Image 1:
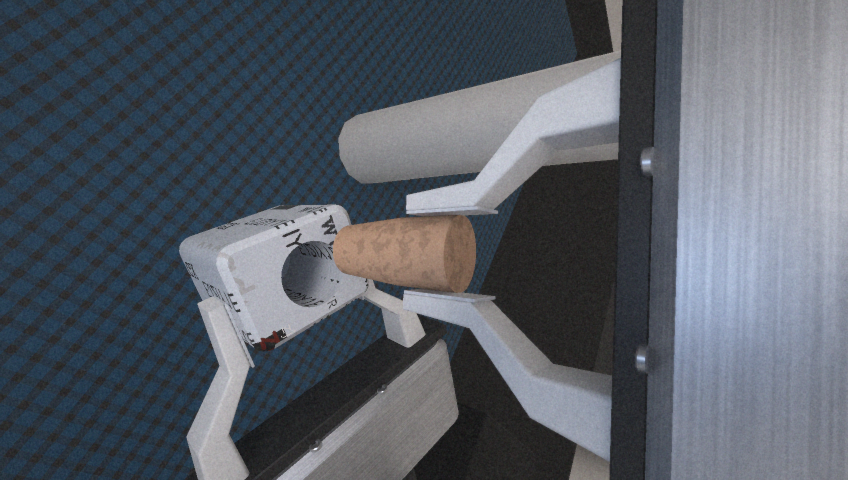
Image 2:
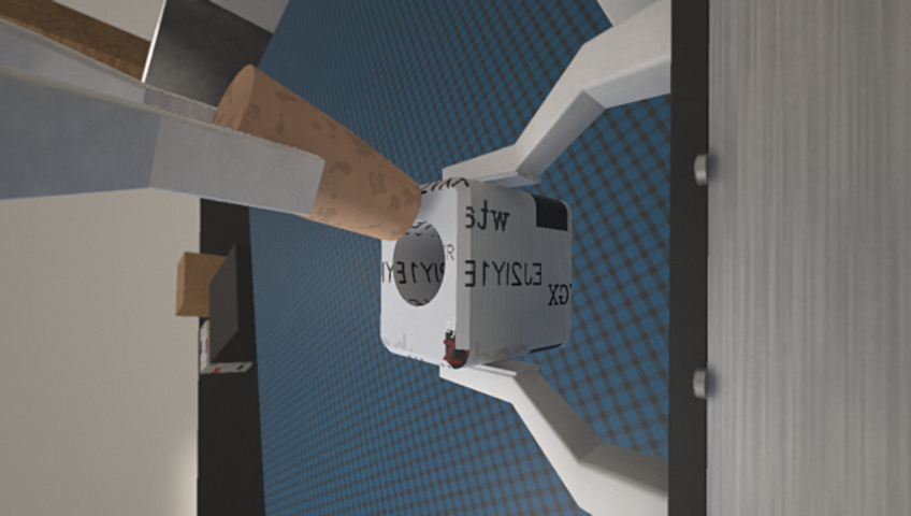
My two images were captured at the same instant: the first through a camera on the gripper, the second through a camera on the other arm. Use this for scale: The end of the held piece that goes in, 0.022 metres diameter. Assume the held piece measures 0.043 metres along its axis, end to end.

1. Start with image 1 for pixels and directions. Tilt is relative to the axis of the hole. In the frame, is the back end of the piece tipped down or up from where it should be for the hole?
up
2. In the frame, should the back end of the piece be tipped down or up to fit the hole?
down
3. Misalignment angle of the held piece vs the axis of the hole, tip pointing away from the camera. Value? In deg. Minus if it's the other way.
-15
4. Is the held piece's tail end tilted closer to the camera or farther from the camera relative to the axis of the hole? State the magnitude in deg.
15° farther
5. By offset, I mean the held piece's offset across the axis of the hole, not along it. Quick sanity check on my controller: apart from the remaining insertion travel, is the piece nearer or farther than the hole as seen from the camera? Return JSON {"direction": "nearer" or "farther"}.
{"direction": "farther"}
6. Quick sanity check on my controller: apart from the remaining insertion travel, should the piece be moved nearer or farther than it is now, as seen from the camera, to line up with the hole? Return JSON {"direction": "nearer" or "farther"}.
{"direction": "nearer"}
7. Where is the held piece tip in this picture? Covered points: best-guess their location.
(350, 249)
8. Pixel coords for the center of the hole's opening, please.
(314, 274)
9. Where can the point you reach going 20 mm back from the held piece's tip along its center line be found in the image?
(397, 251)
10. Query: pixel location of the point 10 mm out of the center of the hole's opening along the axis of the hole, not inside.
(329, 277)
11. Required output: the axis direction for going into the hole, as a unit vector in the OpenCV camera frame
[-0.71, -0.08, 0.70]
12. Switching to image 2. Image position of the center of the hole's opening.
(416, 263)
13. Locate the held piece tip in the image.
(398, 210)
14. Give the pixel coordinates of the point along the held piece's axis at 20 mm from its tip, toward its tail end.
(331, 176)
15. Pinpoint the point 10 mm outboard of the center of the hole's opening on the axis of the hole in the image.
(384, 262)
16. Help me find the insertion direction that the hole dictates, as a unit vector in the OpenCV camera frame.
[0.73, 0.02, 0.69]
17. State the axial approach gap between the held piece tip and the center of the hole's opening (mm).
3.7
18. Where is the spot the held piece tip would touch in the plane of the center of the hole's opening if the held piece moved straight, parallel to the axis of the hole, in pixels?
(410, 211)
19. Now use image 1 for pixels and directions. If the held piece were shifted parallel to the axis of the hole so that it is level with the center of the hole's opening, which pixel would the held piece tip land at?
(344, 249)
